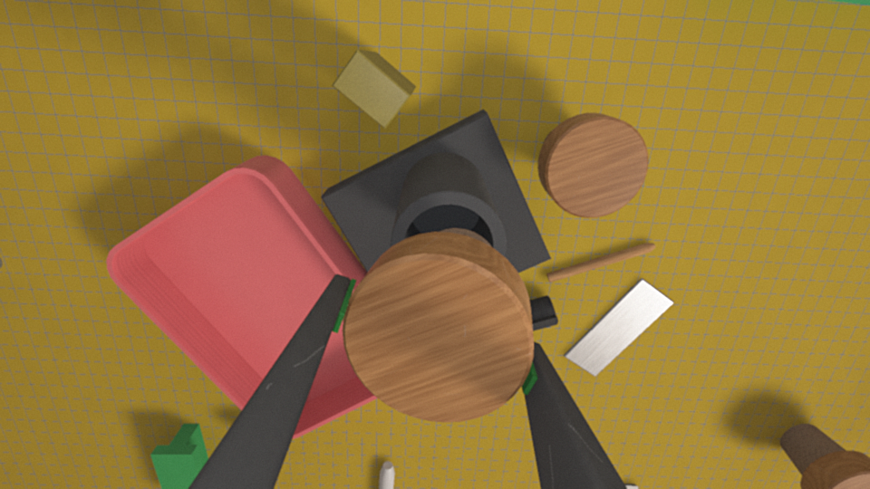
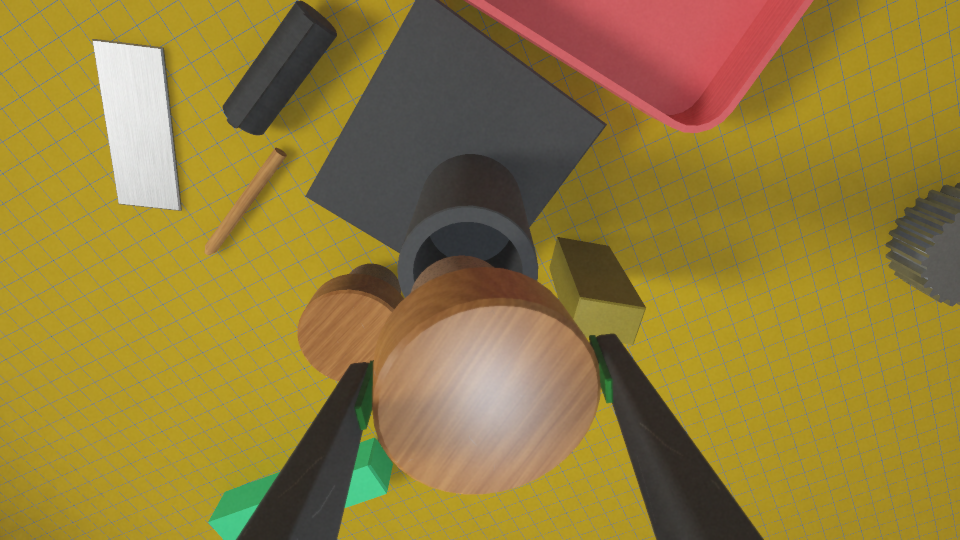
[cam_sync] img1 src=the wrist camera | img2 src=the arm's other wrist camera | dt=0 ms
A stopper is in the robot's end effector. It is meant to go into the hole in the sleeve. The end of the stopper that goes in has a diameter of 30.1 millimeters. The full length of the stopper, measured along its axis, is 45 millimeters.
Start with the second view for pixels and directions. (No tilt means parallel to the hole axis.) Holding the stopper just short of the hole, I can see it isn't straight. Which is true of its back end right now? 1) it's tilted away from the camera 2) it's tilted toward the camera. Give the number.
2

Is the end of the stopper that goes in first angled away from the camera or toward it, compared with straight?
away

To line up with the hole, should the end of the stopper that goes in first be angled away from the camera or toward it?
toward

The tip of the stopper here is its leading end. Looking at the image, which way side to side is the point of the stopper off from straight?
Left

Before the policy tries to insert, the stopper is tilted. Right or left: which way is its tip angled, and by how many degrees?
Left, 9 degrees

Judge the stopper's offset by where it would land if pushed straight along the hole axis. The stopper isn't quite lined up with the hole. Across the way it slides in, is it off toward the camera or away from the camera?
away

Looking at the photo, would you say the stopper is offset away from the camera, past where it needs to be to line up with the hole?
Yes

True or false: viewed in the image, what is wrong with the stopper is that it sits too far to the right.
False

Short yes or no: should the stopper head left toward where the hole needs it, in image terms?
No

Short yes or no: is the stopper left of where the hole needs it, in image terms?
Yes
